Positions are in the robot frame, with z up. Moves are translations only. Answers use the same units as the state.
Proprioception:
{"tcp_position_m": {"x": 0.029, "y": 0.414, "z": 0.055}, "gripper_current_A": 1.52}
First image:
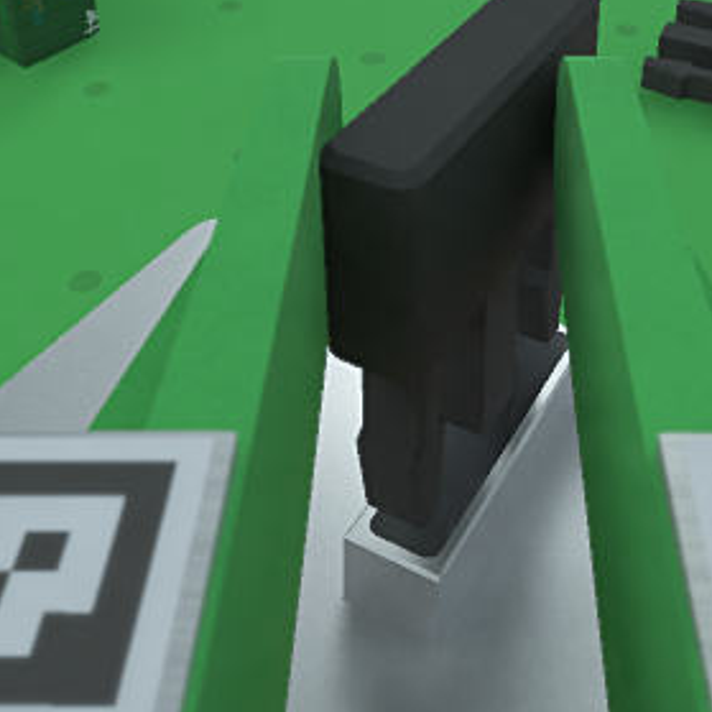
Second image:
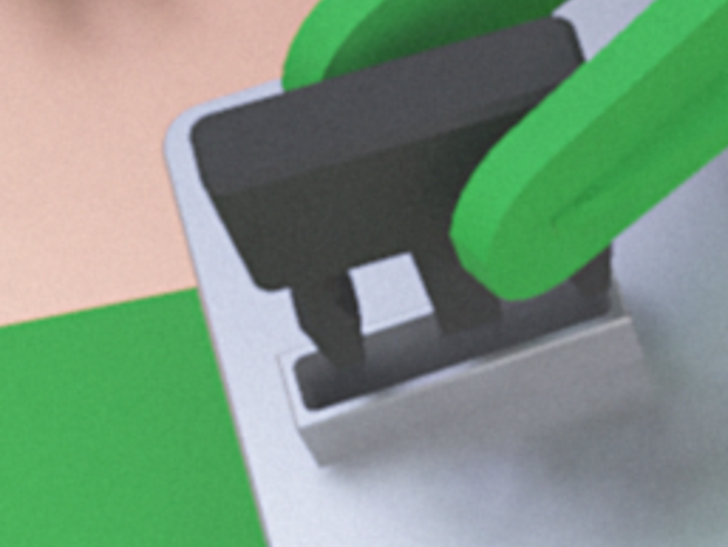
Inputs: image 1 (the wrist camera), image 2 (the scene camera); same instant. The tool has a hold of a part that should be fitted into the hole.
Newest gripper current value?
1.52 A
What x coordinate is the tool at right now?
0.029
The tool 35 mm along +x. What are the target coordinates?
{"x": 0.064, "y": 0.414, "z": 0.055}
